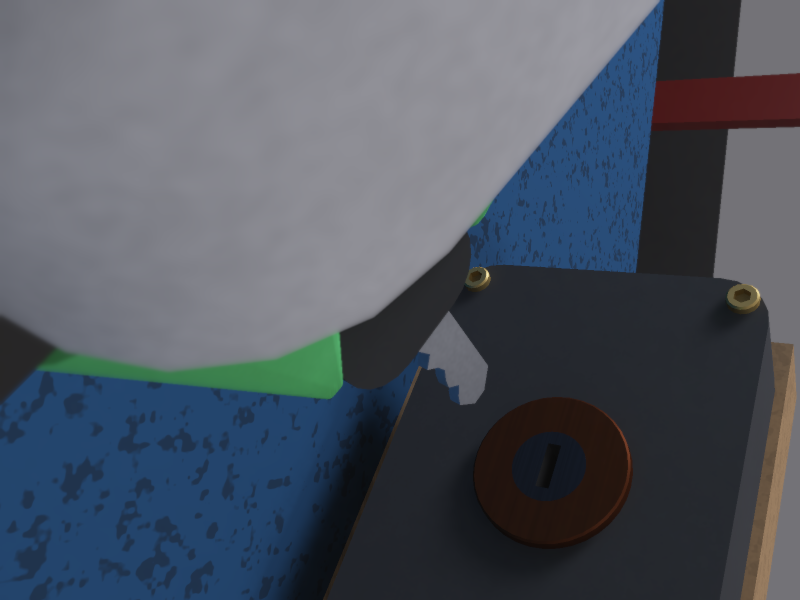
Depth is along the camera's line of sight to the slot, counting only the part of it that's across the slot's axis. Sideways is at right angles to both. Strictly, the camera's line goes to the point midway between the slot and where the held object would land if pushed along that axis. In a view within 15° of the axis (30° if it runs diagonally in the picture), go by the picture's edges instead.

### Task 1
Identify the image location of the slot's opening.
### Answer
(548, 465)
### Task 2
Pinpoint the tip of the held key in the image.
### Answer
(474, 394)
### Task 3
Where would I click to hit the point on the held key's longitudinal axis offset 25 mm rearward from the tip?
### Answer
(407, 307)
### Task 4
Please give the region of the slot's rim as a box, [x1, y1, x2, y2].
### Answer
[535, 443, 561, 488]
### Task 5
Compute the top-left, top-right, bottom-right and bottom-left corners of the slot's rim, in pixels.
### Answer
(548, 443), (561, 445), (548, 488), (535, 485)
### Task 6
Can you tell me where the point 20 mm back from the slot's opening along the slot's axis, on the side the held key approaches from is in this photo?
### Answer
(520, 415)
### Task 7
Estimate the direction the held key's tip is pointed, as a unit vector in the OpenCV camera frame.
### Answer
[0.44, 0.56, 0.71]
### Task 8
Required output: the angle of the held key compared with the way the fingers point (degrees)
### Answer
30.0 deg
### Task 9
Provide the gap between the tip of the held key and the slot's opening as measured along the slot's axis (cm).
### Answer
3.69 cm
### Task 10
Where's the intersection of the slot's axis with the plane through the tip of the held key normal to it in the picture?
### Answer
(492, 365)
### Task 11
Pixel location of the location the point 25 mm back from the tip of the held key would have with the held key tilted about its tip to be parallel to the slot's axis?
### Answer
(418, 302)
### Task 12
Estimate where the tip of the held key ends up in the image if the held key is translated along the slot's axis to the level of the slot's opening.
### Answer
(534, 491)
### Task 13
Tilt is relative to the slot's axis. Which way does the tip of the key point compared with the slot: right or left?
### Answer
Right
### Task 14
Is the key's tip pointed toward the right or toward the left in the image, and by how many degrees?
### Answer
Toward the right, 3.7°
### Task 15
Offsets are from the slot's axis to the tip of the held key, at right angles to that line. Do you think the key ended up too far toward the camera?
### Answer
Yes
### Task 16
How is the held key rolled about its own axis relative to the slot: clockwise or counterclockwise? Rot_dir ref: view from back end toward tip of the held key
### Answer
clockwise
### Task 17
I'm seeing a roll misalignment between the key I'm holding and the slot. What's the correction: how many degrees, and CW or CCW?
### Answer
18.2° CCW
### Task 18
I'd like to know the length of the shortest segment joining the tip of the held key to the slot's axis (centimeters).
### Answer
0.58 cm
